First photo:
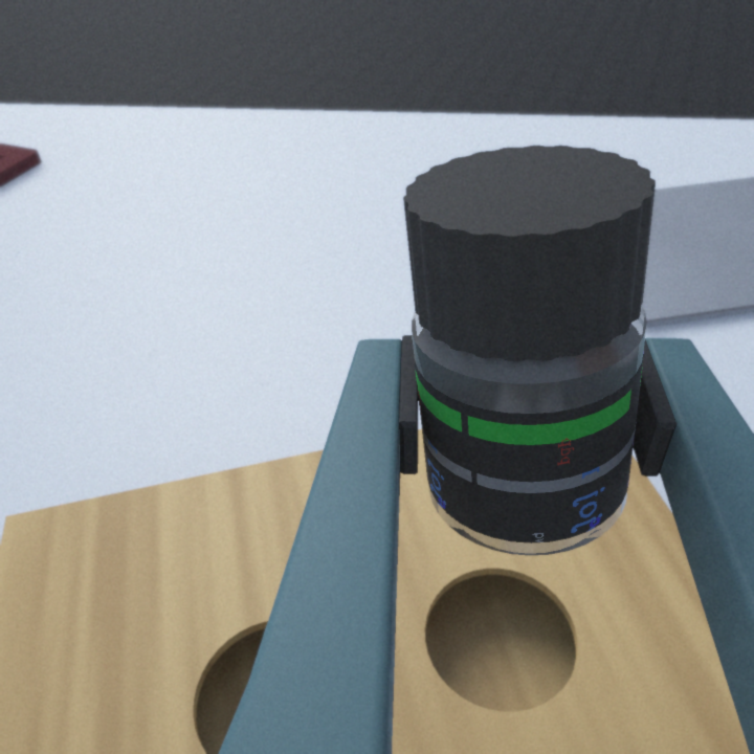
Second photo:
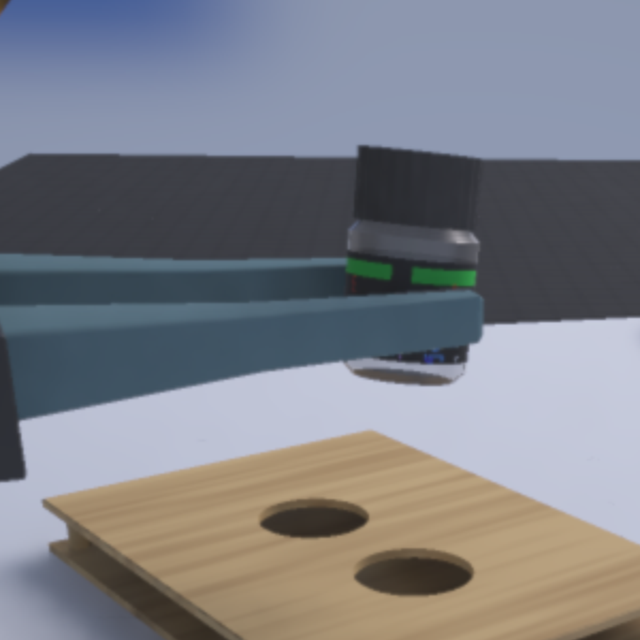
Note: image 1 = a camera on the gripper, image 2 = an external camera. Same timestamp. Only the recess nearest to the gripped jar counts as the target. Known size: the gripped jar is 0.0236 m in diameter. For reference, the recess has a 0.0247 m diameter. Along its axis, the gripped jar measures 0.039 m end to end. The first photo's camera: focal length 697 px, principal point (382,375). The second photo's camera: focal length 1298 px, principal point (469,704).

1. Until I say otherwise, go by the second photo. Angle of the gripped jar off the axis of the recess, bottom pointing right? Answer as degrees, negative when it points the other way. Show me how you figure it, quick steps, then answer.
Bottom at (402,376)
30 mm back along its center line: (416,206)
If it were straight, that would be at (401,207)
The difference has a component of 14.9 px right
At about 5.64 px/mm, that's 14.9 / 5.64 = 2.6 mm
Its back end leans asin(2.6 / 30) = 5° that way, so its bottom points left
=> -5

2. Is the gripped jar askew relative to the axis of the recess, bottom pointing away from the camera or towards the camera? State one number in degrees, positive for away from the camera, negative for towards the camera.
-7
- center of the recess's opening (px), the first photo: (500,634)
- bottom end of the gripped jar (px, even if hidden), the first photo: (525,491)
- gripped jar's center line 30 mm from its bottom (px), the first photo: (525,272)
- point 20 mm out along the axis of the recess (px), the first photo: (510,566)
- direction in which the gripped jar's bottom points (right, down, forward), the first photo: [0.12, 0.81, 0.57]
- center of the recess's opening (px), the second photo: (413,571)
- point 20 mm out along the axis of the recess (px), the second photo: (413,476)
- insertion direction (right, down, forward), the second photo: [-0.02, 0.87, 0.49]
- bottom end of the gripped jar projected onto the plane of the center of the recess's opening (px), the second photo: (404,572)
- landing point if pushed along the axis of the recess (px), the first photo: (500,645)
